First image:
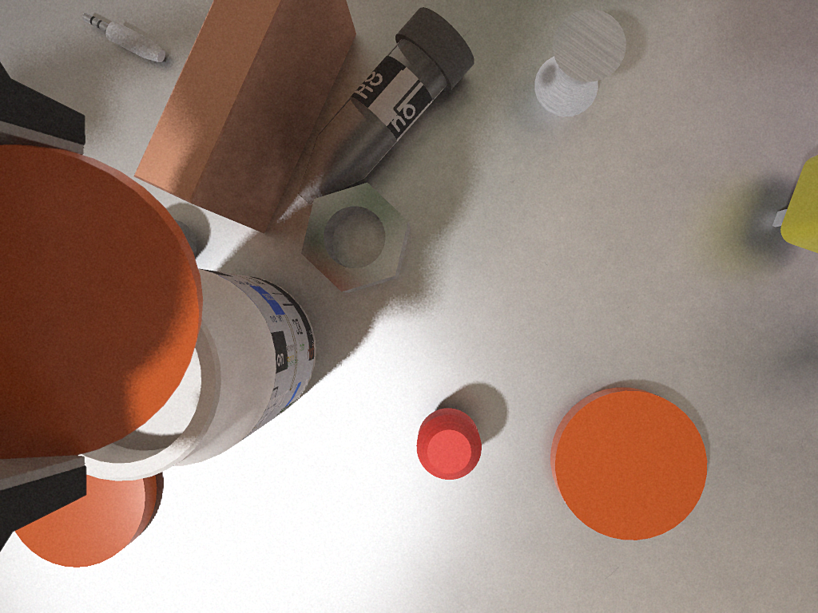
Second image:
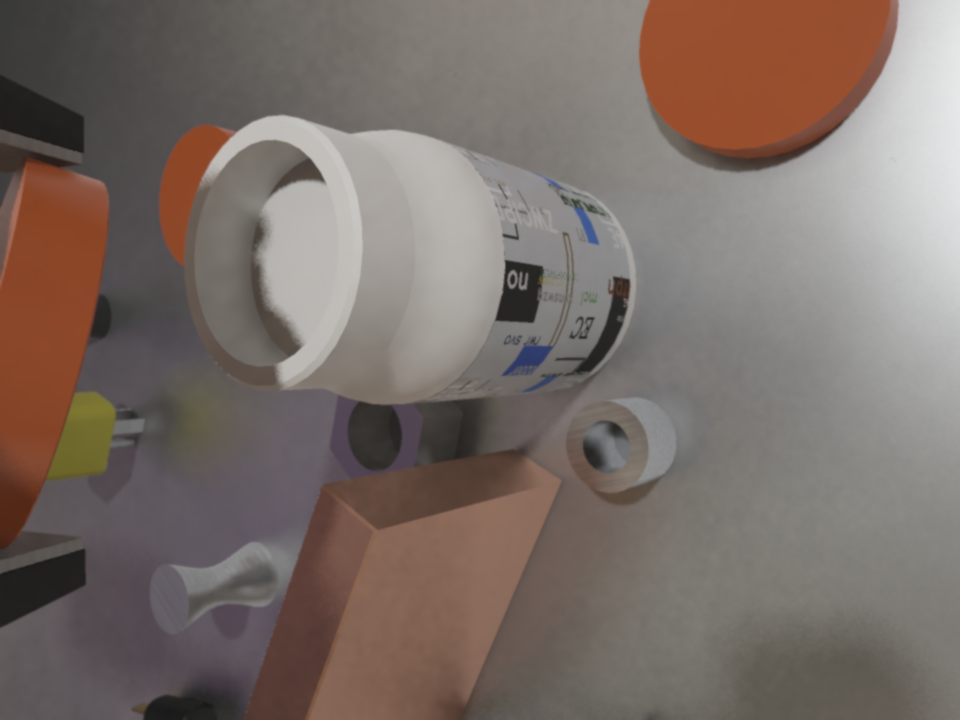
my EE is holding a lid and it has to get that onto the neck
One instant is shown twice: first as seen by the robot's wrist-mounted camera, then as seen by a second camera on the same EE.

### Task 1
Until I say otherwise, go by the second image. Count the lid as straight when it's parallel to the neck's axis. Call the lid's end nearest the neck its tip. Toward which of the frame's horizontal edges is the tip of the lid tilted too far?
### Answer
Toward the bottom edge
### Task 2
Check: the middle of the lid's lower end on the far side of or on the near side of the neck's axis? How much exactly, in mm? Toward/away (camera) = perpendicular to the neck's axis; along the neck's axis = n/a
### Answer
3.7 mm to the far side
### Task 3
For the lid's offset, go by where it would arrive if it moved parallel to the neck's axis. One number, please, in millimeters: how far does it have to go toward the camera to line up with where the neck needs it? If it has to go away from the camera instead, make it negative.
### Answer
+3.7 mm
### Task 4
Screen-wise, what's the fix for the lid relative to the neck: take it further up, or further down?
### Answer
Take it further up on the screen.
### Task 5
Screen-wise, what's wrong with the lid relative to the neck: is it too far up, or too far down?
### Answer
It's too far down on the screen.
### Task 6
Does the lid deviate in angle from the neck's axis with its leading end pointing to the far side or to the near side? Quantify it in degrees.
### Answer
18 degrees to the near side
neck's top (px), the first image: (117,378)
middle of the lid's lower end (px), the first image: (46,299)
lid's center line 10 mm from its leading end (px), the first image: (30,311)
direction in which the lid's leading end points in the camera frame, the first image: [-0.24, -0.24, 0.94]
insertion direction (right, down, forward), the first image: [0.05, -0.01, 1.00]
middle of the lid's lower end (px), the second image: (49,359)
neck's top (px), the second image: (260,253)
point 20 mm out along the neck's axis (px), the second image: (167,242)
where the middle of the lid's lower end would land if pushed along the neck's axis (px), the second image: (244,357)
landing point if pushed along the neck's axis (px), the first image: (136,300)
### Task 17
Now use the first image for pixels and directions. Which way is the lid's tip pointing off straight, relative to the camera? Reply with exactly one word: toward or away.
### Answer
away
